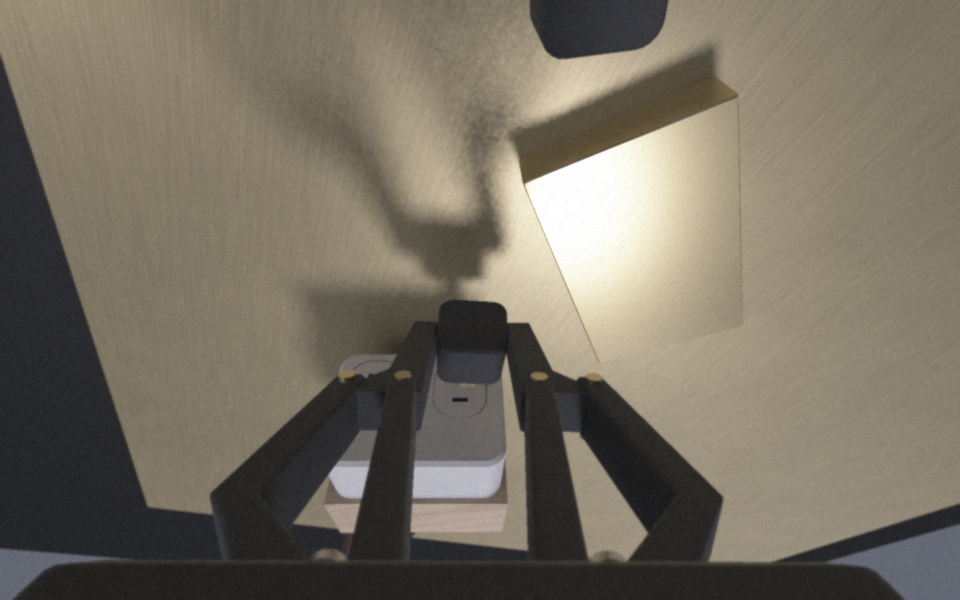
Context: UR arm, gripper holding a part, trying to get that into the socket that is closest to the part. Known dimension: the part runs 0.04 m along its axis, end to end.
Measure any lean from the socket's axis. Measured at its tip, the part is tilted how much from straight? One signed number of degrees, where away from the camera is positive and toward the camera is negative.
+6°

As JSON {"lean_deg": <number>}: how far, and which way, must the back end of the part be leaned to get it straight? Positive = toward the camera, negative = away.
{"lean_deg": -6}

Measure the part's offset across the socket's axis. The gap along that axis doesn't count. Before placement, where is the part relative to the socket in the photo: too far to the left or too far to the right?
It's too far to the right.

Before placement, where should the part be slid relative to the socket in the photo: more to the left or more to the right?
It should be slid more to the left.

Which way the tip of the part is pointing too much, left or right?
It points too much to the left.

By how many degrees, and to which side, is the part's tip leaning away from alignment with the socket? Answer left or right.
2 degrees, left

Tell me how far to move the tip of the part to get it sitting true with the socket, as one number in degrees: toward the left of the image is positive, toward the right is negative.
-2°
